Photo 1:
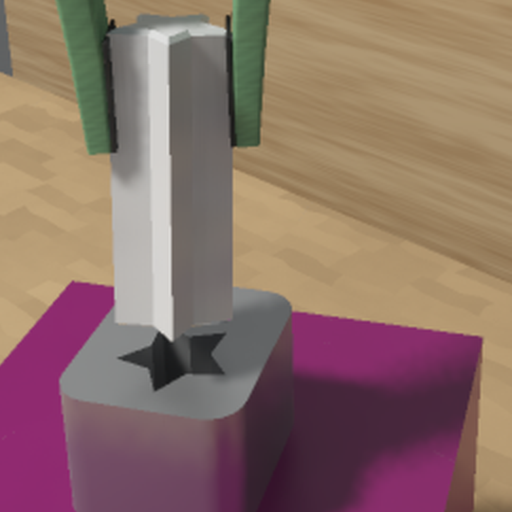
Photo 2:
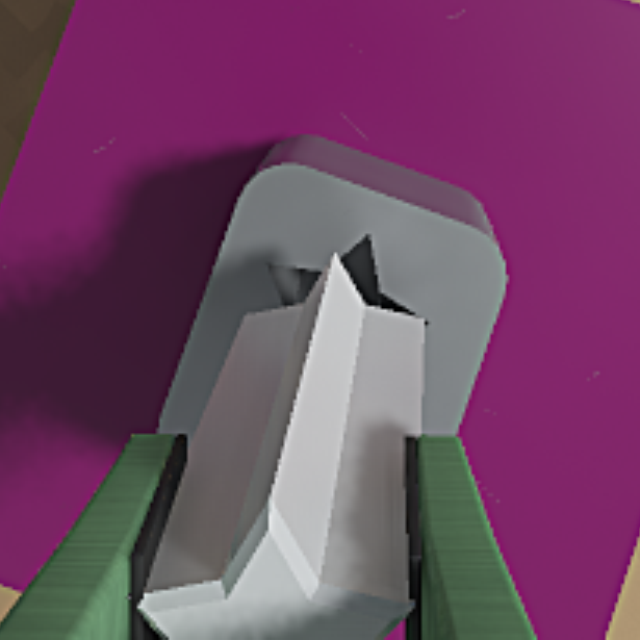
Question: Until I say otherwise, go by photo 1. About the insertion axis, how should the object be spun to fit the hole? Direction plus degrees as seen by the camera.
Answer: CW 19°
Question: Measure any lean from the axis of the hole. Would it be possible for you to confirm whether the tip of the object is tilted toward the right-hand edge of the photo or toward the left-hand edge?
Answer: It is tilted toward the left-hand edge.
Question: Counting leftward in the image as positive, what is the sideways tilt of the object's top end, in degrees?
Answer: -3°
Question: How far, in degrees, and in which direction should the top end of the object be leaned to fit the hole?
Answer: 3° to the left
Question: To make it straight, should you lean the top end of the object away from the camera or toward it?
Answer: toward
